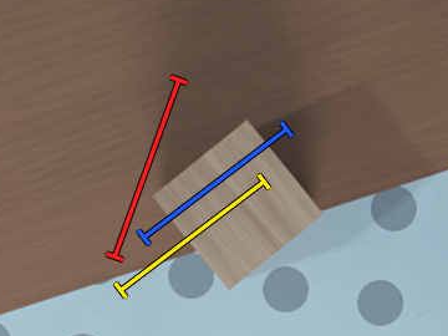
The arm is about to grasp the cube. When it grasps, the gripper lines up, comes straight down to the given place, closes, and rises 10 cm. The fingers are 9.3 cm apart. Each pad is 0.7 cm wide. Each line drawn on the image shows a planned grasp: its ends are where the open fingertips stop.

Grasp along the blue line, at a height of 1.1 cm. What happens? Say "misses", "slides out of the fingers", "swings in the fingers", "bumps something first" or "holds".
holds
